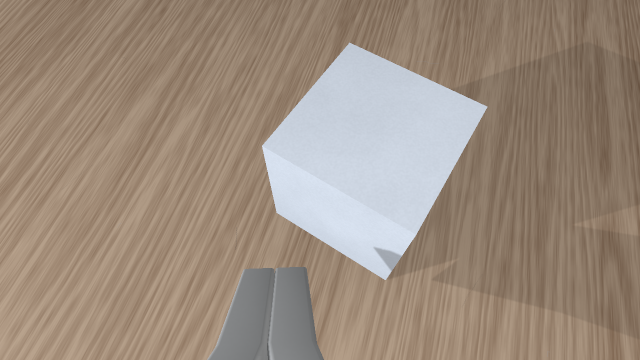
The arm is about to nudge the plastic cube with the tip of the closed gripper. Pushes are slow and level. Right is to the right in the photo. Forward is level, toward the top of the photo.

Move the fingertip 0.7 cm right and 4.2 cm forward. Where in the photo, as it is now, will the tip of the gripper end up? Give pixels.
(303, 165)

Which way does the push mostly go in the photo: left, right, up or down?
up

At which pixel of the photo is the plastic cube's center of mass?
(368, 166)

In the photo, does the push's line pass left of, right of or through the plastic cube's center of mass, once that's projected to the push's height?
Left of it

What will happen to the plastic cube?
It slides, and turns clockwise by about 20° (seen from above).

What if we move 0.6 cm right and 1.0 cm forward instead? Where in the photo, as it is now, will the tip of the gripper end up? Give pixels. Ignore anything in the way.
(297, 259)
